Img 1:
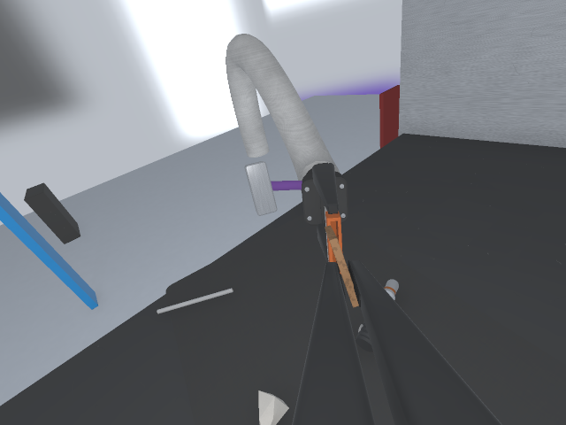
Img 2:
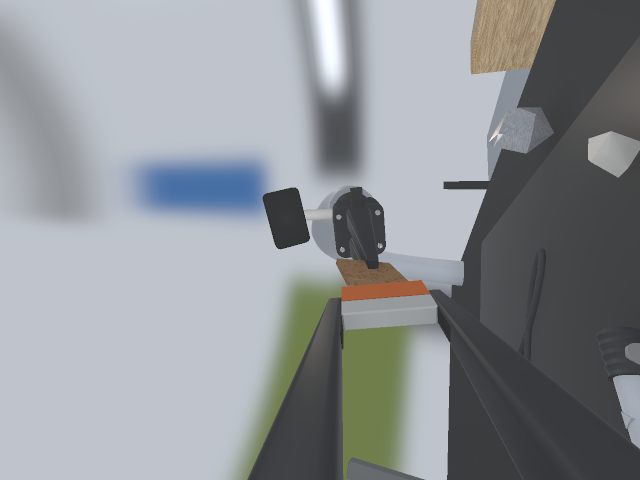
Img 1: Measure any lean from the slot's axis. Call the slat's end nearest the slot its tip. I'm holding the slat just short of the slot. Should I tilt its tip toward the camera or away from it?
Toward the camera.
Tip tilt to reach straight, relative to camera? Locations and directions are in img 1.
11° toward the camera.
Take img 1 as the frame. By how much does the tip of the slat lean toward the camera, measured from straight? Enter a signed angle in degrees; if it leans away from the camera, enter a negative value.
-11°
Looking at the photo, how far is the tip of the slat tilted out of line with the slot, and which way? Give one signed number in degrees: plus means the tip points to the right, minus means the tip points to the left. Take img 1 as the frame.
-3°
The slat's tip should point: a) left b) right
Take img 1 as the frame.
b
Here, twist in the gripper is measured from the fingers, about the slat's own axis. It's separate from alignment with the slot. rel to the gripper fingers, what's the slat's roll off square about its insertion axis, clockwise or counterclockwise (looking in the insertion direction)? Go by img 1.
counterclockwise
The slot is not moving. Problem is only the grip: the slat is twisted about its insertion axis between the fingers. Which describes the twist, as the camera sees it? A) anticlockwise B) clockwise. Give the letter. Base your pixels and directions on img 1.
A
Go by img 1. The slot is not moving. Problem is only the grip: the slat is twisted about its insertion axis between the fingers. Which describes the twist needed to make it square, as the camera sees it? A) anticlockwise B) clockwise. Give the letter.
B
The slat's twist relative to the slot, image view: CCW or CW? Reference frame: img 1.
CCW
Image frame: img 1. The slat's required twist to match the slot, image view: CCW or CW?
CW
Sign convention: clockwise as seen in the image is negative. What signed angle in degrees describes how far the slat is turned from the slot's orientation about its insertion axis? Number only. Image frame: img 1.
15
